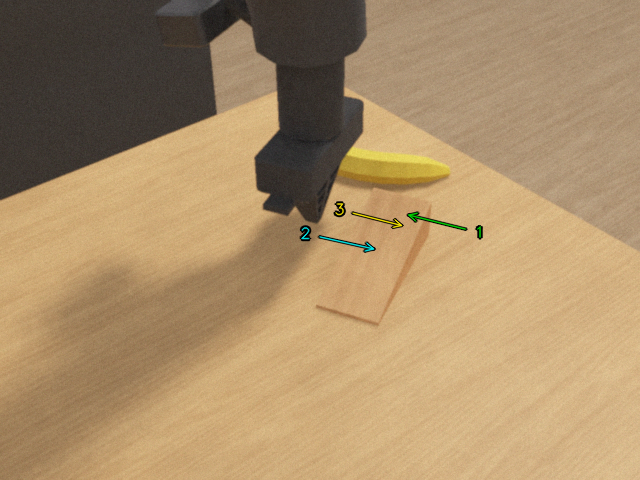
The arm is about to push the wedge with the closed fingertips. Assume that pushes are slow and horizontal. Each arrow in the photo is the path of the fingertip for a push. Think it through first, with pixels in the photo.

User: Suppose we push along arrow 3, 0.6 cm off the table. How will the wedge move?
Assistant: Center of mass: [383, 246]
Path: [352, 213] to [401, 225]
Looking along the push, its line passes 3.7 cm left of the center of mass.
Pushing on the left turns it clockwise.
Answer: It slides, and turns clockwise by about 30° (seen from above).
